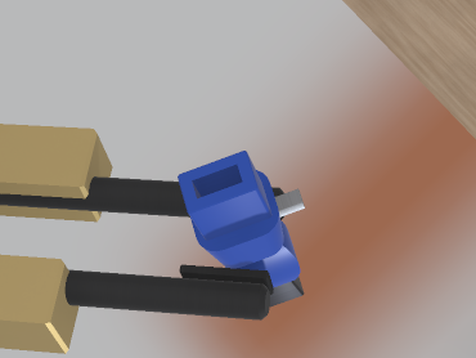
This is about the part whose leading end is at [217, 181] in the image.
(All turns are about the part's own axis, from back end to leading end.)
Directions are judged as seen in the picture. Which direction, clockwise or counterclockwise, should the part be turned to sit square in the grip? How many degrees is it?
clockwise, 24°
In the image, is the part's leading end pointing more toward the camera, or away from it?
toward
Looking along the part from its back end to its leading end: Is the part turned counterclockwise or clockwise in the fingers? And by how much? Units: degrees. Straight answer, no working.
clockwise, 24°
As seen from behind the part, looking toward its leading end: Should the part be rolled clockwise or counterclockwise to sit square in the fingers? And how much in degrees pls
counterclockwise, 24°
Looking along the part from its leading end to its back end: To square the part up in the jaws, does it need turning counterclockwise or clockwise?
clockwise
